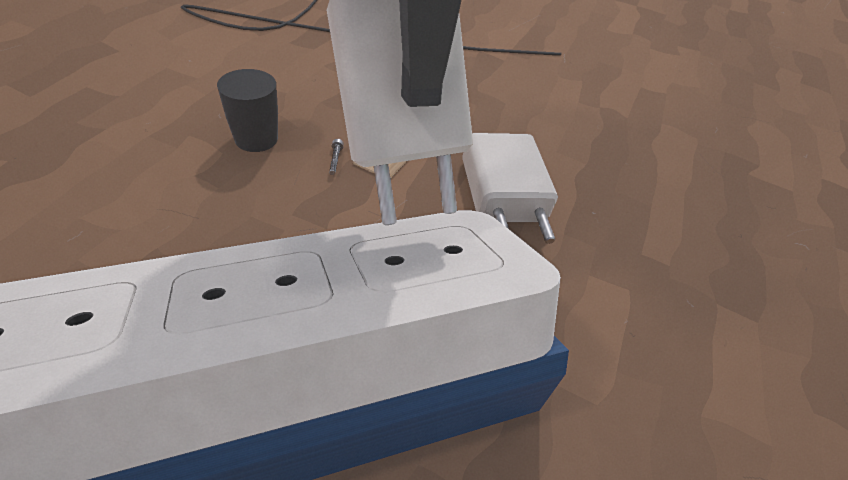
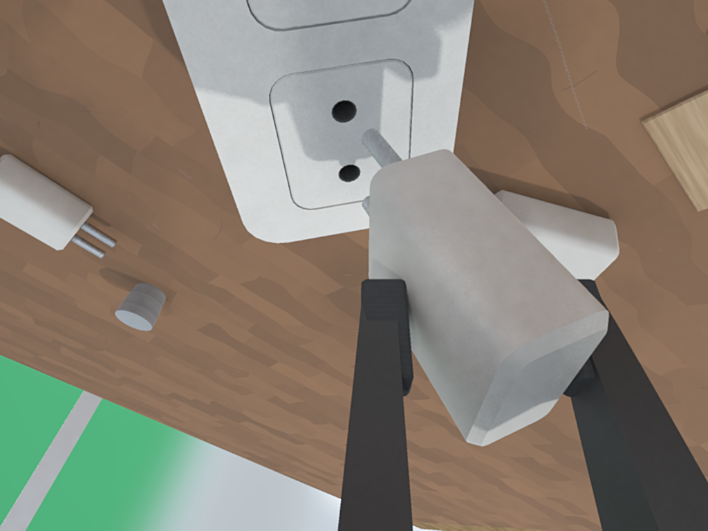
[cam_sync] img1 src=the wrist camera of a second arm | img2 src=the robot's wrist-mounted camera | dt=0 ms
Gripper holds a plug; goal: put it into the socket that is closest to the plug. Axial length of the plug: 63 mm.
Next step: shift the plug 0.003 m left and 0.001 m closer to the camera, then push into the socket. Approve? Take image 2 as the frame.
Not yet. Tilt the plug's rear end 14° left, pivoting on its tip. Turn it 3° counterclockwise, as seen from its rear end. Then make that move, and push it straight in.

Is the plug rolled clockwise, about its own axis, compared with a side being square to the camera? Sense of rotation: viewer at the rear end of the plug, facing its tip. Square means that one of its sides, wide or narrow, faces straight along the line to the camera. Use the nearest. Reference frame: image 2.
Yes

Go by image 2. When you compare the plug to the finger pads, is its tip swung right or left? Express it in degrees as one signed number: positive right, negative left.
-24
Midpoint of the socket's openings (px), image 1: [424, 254]
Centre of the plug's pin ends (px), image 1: [420, 218]
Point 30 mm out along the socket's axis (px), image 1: [421, 159]
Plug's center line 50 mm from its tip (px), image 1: [396, 42]
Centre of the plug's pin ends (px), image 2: [369, 170]
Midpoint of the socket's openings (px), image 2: [346, 144]
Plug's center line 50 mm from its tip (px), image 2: [489, 332]
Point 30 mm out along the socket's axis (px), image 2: [371, 230]
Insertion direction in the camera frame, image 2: [-0.18, -0.77, 0.61]
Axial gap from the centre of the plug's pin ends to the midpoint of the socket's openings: 0.011 m
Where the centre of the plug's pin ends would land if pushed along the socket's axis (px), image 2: [360, 143]
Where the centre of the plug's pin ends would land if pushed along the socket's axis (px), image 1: [421, 250]

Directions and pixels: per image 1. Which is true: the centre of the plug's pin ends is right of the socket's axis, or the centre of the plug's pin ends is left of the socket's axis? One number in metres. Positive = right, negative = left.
-0.001

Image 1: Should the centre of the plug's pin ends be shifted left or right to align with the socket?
Right

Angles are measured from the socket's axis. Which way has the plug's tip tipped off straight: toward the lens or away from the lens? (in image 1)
Toward the lens, by 12°.
